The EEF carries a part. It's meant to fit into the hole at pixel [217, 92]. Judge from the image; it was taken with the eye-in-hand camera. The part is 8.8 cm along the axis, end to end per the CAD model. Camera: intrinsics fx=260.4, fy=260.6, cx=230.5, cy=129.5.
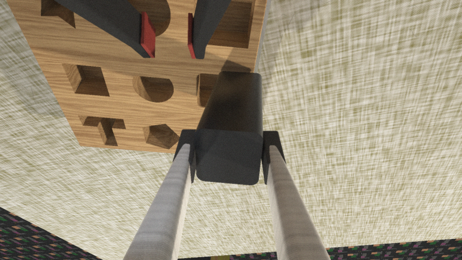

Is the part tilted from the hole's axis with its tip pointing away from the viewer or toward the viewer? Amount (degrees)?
Away, 15 degrees
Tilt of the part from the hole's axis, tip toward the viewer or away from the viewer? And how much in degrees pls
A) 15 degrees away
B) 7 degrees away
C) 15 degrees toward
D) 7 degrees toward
A
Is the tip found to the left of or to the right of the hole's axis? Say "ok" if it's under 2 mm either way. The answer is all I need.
Right
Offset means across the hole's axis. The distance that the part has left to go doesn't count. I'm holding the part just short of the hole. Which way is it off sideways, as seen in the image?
Right.
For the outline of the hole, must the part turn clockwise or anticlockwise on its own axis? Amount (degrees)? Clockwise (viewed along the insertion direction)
Clockwise, 5 degrees
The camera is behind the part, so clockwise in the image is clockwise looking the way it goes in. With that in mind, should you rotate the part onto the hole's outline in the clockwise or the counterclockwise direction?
Rotate it in the clockwise direction.
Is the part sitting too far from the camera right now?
No
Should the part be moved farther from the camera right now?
Yes
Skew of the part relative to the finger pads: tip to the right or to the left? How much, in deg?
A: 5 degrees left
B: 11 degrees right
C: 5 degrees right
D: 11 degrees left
C
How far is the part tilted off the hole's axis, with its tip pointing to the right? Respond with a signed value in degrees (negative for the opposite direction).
5
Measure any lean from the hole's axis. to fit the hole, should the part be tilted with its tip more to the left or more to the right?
left
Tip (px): [239, 92]
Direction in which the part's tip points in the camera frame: [0.09, -0.52, 0.85]
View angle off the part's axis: 23 degrees
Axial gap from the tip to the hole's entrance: 7.8 mm
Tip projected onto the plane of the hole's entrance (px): [239, 86]
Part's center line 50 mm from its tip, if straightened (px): [238, 138]
